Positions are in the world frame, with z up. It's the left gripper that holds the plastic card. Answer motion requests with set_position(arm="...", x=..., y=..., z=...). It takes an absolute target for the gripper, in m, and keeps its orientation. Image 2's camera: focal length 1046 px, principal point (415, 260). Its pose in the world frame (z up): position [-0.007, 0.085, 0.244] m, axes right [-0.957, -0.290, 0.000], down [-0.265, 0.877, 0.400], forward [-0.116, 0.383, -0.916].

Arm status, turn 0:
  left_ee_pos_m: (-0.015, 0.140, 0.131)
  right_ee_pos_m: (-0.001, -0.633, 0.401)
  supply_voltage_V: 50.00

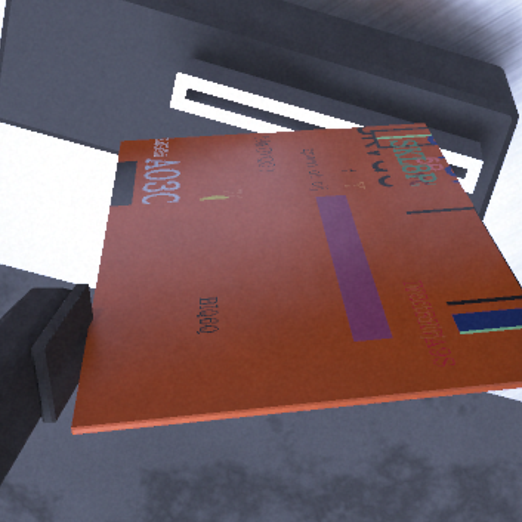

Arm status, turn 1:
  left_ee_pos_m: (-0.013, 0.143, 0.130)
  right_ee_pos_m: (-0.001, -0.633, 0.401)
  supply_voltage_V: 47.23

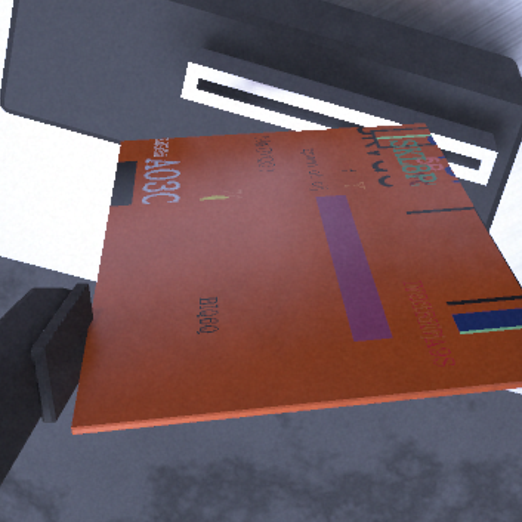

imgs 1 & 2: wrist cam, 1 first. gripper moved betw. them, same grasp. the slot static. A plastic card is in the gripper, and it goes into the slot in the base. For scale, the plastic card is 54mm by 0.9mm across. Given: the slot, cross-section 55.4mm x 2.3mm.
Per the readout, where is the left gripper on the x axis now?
-0.013

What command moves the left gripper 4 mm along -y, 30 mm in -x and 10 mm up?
set_position(arm="left", x=-0.043, y=0.139, z=0.140)
